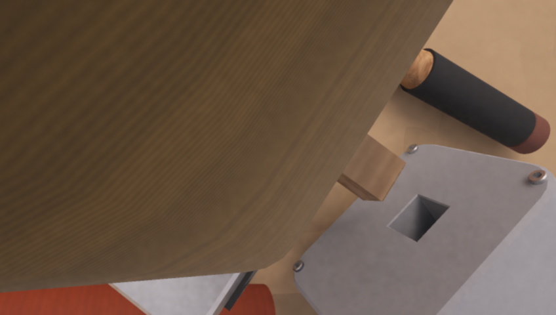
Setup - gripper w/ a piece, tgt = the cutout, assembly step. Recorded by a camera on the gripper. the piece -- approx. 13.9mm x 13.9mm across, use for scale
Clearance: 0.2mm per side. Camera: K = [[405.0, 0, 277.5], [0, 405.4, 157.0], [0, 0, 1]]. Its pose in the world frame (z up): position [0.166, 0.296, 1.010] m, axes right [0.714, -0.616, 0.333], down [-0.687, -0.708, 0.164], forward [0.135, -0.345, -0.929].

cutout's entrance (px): (416, 216)
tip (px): (384, 183)
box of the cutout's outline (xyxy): [387, 194, 448, 241]
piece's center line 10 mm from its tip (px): (359, 164)
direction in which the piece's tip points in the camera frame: [0.81, 0.58, 0.10]
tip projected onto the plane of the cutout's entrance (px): (407, 212)

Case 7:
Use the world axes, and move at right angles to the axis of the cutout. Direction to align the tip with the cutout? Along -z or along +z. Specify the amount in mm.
4.8 mm +z

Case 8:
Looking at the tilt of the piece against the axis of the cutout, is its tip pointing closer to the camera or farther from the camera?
closer

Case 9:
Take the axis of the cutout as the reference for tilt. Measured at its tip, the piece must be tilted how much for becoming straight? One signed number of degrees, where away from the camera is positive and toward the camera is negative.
+11°

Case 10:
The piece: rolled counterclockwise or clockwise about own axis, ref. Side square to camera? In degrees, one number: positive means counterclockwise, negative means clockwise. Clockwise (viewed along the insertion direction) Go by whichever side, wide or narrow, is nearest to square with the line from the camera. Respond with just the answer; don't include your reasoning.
16

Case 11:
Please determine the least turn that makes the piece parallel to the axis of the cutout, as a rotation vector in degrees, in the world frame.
[16, 0, -11]

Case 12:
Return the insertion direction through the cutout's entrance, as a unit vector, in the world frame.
[0.00, -1.00, 0.00]

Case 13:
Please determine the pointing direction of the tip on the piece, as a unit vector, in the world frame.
[0.20, -0.94, 0.27]

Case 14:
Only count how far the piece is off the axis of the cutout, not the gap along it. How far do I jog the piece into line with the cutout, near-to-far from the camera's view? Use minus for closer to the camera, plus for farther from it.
-4.5 mm

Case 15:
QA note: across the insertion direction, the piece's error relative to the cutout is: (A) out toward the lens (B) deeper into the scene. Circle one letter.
B

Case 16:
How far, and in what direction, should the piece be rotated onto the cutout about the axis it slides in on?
5 degrees clockwise
